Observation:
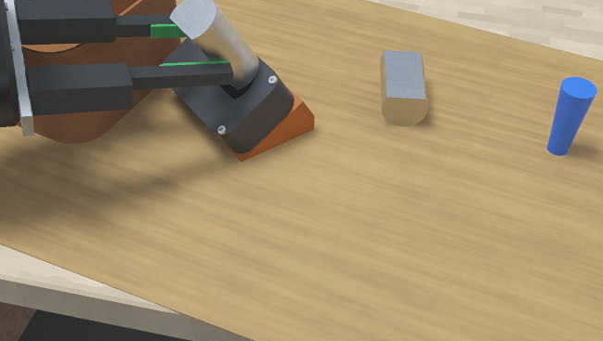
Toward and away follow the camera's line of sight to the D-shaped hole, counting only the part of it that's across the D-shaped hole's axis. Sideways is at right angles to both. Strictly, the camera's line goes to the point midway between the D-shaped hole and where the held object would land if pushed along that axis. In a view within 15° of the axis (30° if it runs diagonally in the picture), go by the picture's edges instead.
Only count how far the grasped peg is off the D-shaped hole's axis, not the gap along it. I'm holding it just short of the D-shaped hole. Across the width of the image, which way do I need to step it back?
To the left.
